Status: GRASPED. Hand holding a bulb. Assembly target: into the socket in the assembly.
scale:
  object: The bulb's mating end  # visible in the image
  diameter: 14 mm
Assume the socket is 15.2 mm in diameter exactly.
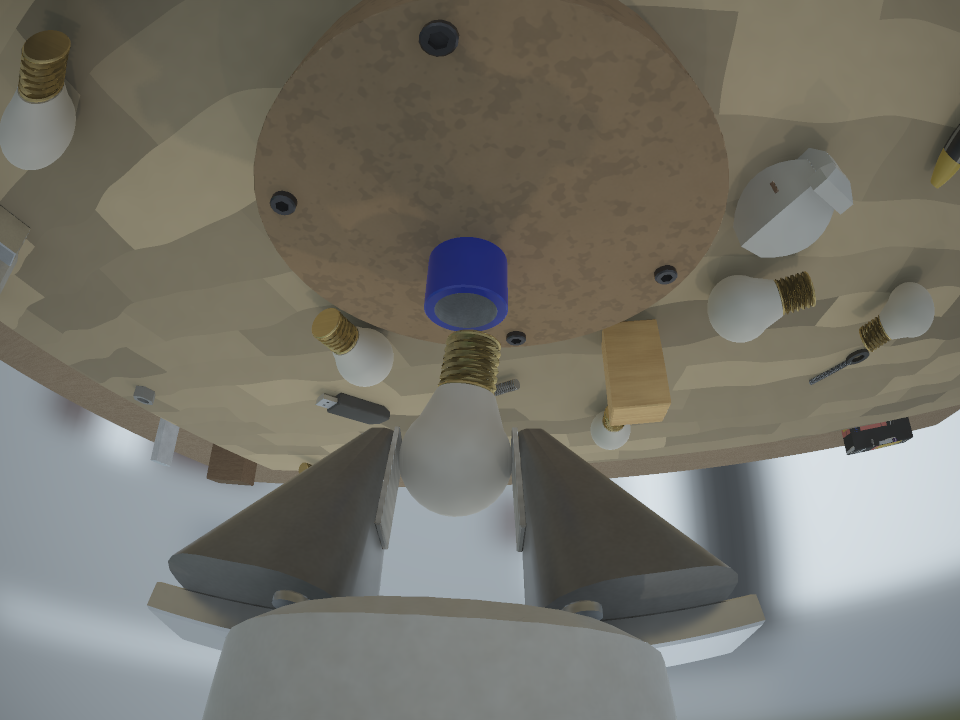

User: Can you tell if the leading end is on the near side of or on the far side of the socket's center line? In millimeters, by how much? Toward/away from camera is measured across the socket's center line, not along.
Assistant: Far side, 6 mm
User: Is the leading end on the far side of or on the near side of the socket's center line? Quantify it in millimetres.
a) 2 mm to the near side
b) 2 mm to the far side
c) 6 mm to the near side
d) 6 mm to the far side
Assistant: d
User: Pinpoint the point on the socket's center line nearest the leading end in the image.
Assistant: (465, 329)
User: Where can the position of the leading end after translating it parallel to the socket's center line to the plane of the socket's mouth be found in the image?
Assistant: (474, 325)
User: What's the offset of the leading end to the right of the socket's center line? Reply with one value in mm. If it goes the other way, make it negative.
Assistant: +2
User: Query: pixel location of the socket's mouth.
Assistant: (465, 311)
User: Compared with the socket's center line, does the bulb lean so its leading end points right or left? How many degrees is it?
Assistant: Right, 6°
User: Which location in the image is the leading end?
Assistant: (474, 342)
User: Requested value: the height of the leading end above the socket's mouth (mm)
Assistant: 5 mm
